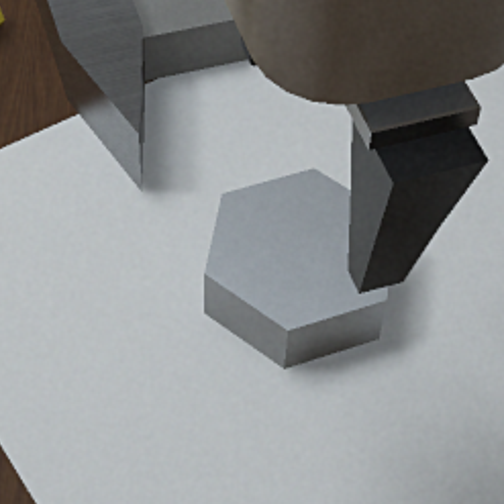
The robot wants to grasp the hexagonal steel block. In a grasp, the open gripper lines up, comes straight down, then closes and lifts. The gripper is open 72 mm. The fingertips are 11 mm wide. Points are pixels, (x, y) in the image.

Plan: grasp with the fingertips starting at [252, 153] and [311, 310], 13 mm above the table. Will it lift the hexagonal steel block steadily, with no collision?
No
